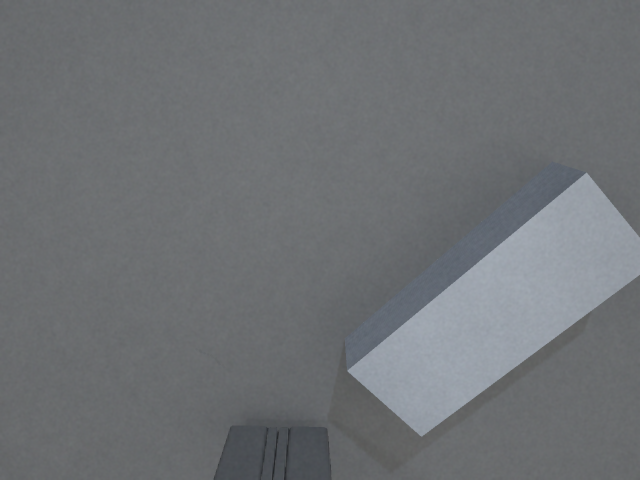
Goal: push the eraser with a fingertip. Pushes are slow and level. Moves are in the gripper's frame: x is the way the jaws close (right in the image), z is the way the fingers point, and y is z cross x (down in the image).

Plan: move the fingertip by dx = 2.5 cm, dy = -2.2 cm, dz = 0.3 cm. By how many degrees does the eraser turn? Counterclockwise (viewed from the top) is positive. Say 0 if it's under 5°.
0

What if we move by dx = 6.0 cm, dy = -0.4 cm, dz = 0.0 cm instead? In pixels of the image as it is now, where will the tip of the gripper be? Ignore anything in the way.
[529, 433]

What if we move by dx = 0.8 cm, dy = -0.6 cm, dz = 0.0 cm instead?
[312, 424]
